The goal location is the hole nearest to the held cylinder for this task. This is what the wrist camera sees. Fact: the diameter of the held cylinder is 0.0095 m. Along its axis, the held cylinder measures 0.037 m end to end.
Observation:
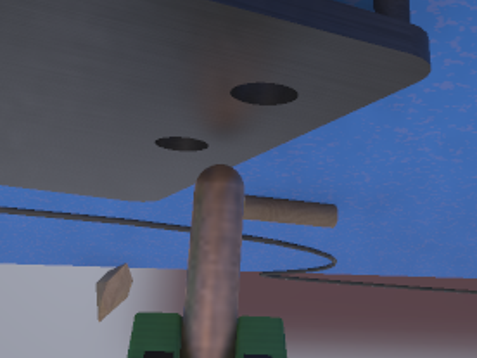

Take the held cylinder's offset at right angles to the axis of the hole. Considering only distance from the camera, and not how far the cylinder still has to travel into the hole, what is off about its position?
It is too far from the camera
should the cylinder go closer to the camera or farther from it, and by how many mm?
closer to the camera, 2 mm
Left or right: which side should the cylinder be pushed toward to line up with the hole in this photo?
left
